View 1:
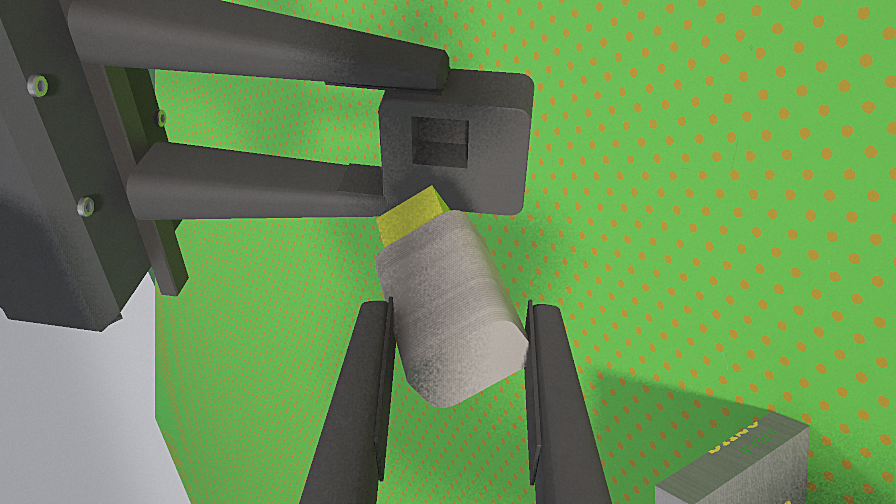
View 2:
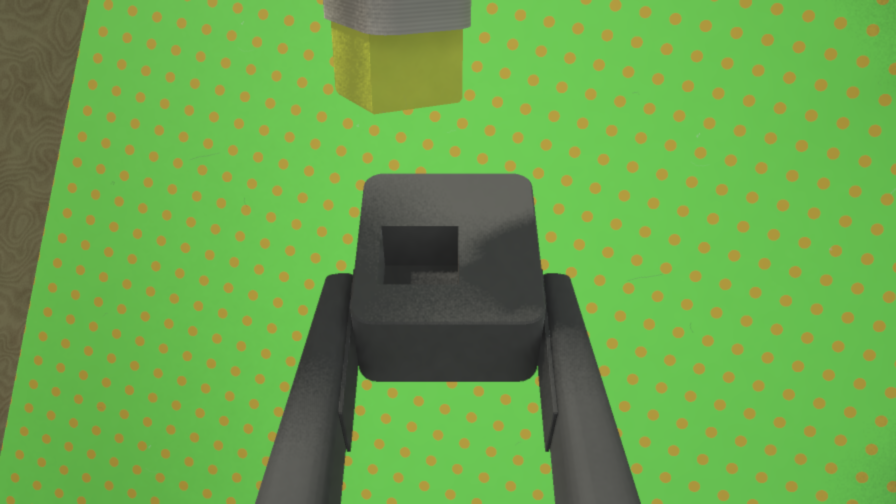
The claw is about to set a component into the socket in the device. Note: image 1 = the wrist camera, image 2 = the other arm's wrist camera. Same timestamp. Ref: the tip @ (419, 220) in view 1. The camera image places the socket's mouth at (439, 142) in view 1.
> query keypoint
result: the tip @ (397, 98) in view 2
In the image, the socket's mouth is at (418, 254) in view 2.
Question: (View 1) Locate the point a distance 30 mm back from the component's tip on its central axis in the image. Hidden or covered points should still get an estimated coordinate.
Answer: (458, 330)
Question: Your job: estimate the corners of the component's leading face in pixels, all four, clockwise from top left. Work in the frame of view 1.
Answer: (377, 217), (431, 185), (459, 224), (408, 253)
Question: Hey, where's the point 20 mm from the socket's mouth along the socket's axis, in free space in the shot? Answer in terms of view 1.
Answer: (426, 196)
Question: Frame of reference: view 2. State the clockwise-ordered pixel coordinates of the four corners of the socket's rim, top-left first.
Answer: (381, 226), (458, 226), (459, 284), (376, 284)
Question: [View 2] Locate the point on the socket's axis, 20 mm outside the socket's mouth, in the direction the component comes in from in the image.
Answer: (414, 159)
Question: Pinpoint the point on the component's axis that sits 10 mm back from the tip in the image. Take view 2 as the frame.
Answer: (395, 20)
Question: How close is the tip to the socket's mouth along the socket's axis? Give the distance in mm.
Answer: 31 mm
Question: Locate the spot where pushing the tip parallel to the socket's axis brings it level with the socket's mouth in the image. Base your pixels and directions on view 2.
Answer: (406, 253)
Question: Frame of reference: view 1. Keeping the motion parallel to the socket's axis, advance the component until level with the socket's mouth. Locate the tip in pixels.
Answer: (440, 135)
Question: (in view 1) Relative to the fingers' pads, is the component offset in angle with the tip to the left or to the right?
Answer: Left
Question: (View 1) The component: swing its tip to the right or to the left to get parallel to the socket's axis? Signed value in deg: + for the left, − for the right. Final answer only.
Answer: -21
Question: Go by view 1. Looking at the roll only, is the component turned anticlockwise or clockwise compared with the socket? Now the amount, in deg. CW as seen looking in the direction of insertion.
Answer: Anticlockwise, 28°
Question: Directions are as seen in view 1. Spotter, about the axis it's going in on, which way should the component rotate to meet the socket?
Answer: Clockwise
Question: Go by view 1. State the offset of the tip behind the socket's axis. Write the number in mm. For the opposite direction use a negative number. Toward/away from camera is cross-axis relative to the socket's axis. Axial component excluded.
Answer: -2
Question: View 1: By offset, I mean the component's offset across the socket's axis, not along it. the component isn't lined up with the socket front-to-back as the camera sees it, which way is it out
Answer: forward, toward the camera
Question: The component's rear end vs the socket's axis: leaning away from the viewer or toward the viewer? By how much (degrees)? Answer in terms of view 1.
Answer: Toward, 5°
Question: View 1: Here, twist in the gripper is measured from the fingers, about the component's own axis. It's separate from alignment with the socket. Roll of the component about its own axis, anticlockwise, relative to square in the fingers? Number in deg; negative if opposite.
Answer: +28
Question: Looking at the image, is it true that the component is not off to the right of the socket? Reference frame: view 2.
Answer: Yes
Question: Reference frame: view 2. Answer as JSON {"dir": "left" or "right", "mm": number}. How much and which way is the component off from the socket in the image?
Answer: {"dir": "left", "mm": 2}
